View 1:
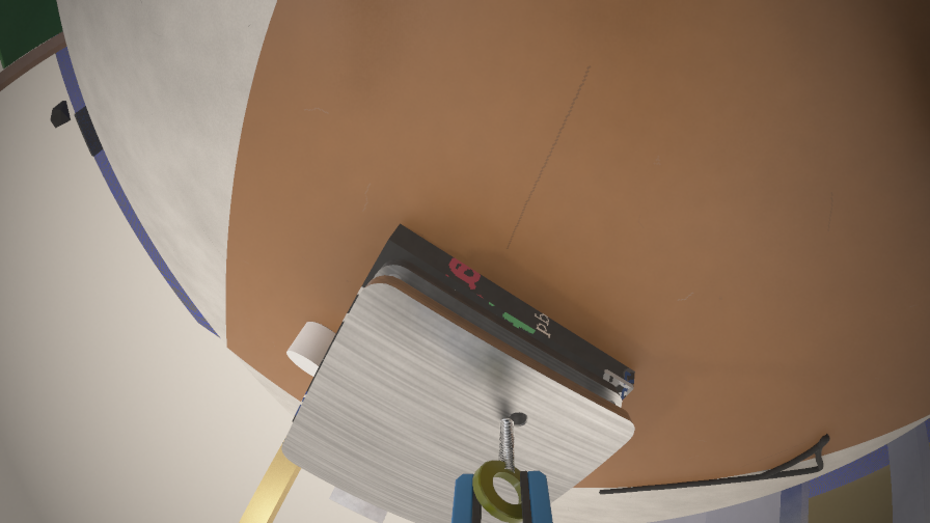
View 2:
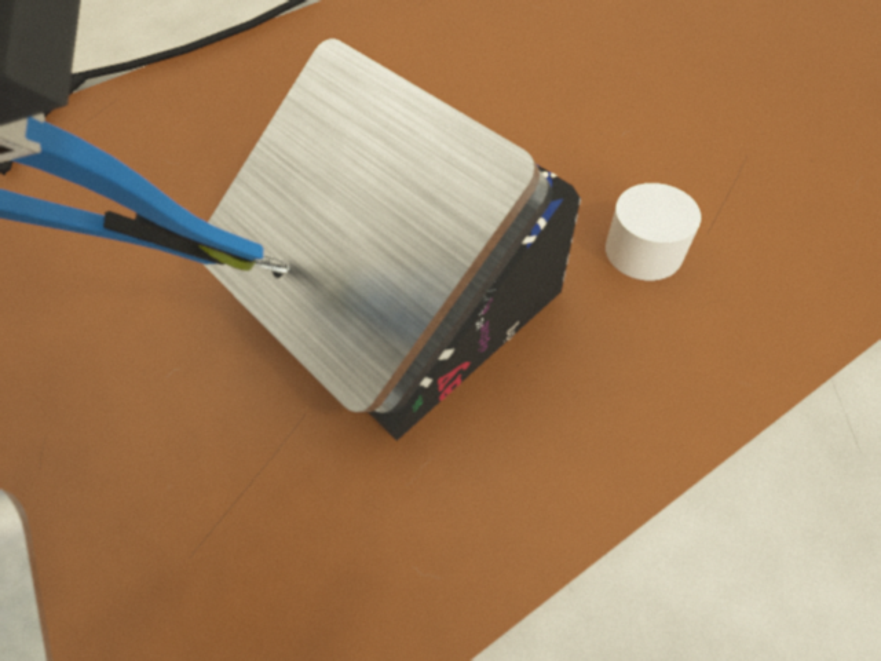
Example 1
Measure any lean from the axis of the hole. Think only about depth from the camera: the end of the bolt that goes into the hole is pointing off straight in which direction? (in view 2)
Away from the camera
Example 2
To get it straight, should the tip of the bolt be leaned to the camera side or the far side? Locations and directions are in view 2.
Lean it 3° to the camera side.
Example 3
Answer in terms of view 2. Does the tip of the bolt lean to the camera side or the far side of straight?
It leans to the far side, by 3°.
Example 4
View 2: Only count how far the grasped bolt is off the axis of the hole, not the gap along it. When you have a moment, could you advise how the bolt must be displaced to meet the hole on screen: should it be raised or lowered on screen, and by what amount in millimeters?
Lowered, 1.4 mm
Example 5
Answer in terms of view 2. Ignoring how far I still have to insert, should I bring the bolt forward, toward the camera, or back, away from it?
I should bring it back.
